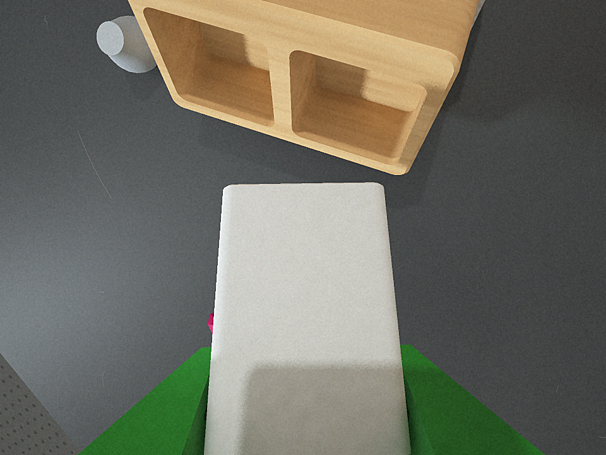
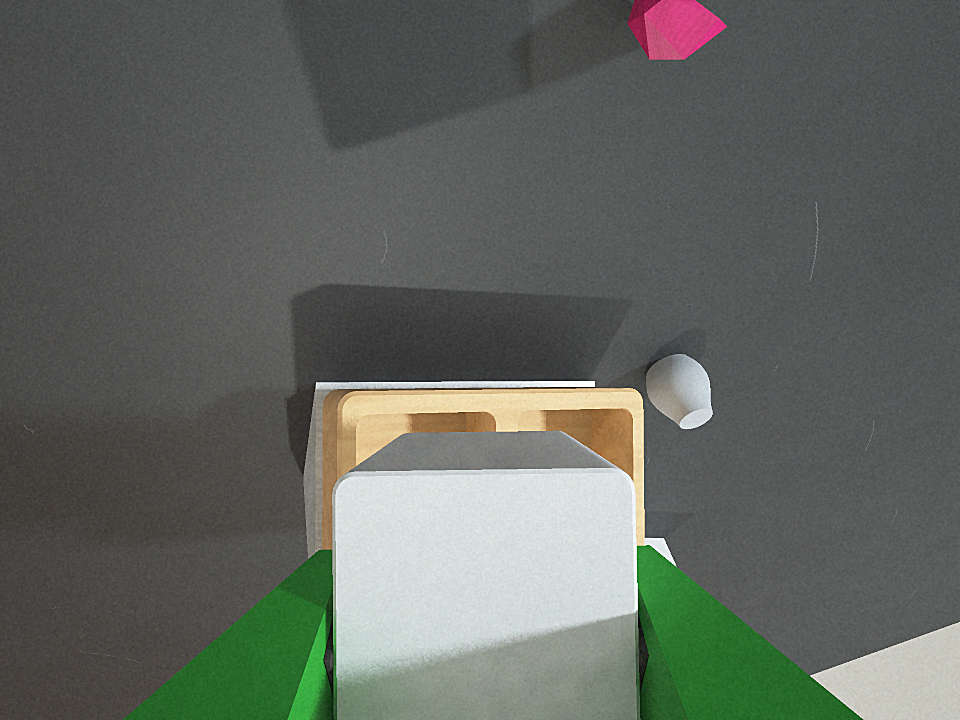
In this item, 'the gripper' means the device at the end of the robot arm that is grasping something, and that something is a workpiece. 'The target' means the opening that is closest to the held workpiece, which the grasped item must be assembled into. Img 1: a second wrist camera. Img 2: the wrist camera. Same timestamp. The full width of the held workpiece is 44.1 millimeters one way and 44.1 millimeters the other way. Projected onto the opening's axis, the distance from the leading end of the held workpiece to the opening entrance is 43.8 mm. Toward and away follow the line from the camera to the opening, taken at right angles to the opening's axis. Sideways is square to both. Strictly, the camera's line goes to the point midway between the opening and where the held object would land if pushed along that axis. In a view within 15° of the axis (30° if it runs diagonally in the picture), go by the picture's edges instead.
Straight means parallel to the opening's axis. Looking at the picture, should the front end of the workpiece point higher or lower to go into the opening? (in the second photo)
lower

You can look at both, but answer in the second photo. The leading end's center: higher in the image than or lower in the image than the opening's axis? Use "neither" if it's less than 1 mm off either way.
neither

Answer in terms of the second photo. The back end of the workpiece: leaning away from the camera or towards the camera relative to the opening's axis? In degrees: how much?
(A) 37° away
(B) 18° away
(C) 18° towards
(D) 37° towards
C

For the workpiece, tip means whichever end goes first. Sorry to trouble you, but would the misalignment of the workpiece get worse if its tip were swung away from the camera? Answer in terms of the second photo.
Yes

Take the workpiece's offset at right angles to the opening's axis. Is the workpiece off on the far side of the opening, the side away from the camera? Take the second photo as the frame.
Yes

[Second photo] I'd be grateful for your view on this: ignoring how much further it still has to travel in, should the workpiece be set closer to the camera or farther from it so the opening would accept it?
closer

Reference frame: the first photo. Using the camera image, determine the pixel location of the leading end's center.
(303, 215)

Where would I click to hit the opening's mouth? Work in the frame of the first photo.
(349, 115)

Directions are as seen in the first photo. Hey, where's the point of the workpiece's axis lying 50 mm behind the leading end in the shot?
(306, 384)

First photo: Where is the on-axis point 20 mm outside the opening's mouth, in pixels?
(331, 159)

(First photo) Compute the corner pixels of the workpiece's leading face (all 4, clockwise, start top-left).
(223, 184), (383, 182), (361, 237), (246, 239)

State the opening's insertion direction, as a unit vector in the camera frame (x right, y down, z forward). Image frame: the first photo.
[0.35, -0.87, 0.35]

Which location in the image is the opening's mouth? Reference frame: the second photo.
(429, 485)

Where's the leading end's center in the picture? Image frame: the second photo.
(483, 520)

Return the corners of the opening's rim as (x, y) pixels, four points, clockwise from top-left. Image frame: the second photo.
(356, 414), (496, 411), (496, 551), (355, 567)

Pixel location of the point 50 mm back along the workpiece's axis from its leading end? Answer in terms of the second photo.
(485, 589)

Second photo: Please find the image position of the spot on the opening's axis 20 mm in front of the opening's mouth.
(448, 497)

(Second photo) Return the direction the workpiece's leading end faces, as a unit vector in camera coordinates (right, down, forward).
[0.00, 0.03, 1.00]

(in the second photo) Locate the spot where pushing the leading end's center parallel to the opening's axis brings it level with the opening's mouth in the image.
(433, 489)

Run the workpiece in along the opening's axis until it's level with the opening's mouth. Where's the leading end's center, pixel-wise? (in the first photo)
(346, 111)
